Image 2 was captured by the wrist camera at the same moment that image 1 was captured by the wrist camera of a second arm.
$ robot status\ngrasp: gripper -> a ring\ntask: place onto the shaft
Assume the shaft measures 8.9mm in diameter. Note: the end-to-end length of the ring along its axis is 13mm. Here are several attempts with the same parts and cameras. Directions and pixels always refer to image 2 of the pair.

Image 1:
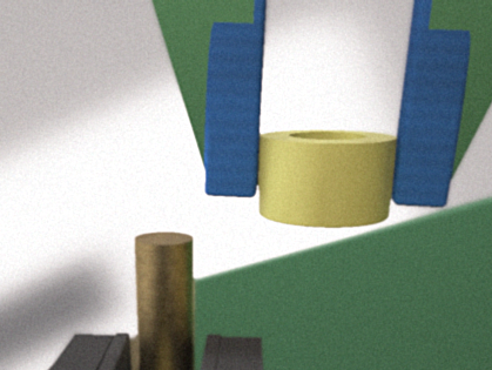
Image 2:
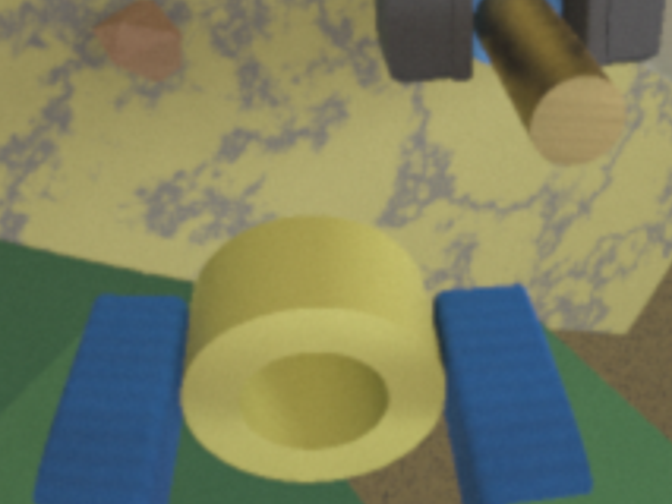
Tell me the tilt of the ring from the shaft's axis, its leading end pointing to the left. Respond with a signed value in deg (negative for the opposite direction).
0
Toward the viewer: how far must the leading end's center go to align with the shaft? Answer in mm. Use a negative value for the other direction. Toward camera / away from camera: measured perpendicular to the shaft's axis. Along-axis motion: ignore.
+11
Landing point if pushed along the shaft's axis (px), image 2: [308, 305]

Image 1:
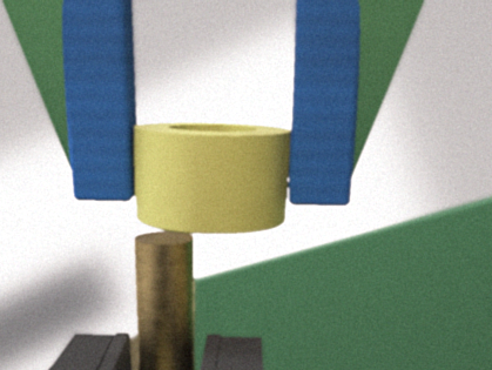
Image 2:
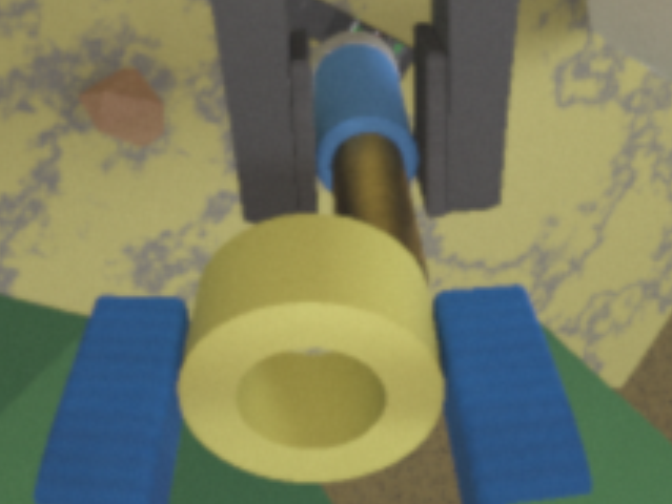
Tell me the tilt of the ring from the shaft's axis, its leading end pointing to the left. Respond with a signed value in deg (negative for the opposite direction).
-1
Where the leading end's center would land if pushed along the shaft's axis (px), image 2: [312, 289]

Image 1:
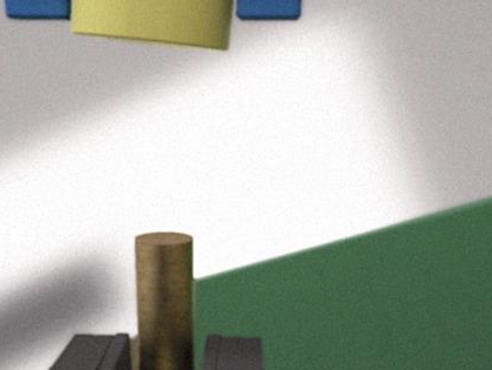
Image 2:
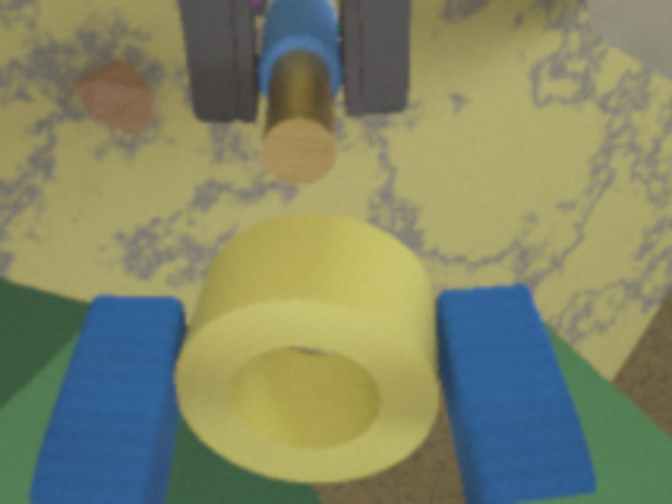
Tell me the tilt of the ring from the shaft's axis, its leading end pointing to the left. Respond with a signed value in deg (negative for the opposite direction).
-5
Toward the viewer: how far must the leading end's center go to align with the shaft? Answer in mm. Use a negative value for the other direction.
+3
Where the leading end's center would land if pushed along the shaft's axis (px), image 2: [314, 176]
